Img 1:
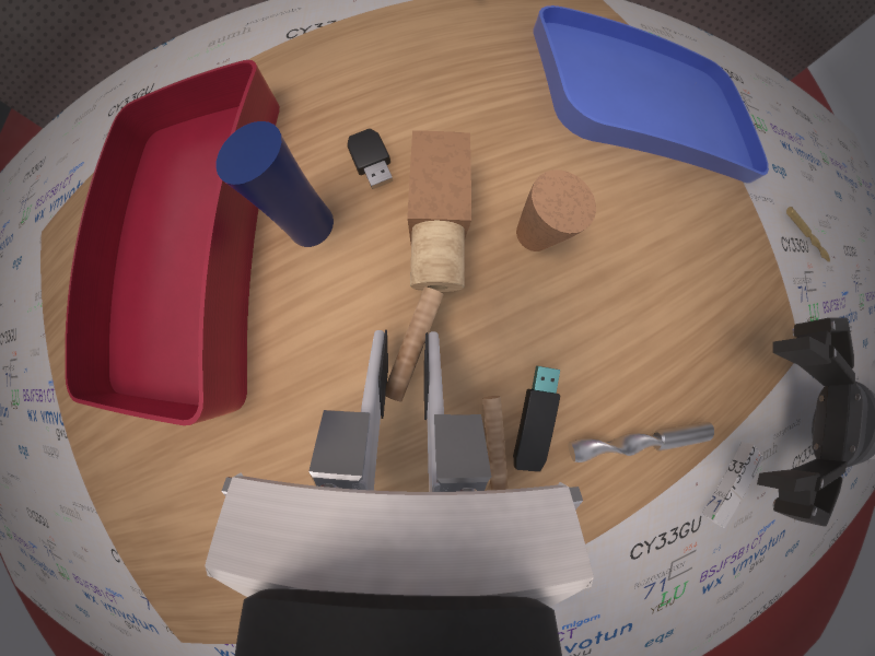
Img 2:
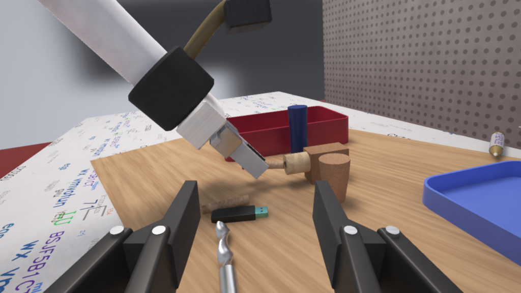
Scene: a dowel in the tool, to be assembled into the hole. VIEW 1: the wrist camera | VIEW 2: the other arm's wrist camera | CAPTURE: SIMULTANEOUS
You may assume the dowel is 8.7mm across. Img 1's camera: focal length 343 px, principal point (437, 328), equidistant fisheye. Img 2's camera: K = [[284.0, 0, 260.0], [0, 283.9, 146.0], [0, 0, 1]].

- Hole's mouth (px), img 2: (285, 165)
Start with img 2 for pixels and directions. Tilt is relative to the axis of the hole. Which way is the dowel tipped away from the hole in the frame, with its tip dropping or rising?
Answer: dropping
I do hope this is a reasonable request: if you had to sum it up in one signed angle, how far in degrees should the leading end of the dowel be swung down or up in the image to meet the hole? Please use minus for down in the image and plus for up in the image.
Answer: +8°
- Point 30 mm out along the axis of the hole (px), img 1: (435, 358)
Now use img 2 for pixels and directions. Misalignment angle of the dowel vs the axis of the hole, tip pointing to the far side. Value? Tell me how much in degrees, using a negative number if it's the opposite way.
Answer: -18
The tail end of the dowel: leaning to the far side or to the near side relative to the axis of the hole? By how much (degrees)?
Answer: Far side, 18°
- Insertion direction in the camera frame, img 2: [0.98, -0.14, 0.15]
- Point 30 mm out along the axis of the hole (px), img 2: (259, 169)
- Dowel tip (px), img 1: (433, 291)
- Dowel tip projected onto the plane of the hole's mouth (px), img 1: (433, 287)
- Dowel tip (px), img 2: (283, 164)
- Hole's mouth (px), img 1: (437, 287)
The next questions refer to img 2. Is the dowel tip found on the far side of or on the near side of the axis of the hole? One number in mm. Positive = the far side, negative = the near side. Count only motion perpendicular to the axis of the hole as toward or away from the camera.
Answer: 1.2
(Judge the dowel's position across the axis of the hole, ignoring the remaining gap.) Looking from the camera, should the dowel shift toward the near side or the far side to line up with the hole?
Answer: Near side
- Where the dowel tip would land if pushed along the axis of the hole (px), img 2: (285, 164)
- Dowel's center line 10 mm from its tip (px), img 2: (275, 165)
